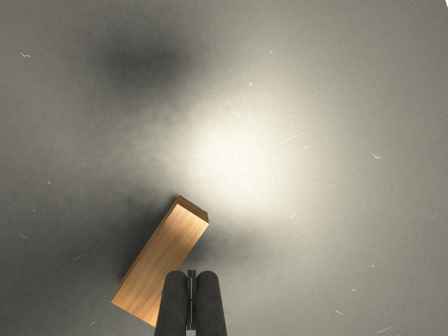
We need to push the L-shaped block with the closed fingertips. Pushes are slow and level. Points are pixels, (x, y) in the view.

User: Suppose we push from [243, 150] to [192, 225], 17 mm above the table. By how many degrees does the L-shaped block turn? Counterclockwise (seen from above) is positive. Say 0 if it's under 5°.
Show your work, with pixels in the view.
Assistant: In the view, it goes mostly down.
The center of mass is at [162, 266].
The push's line passes through the center of mass.
Pushing down, through the center of mass, slides it with almost no turn.
Answer: 0
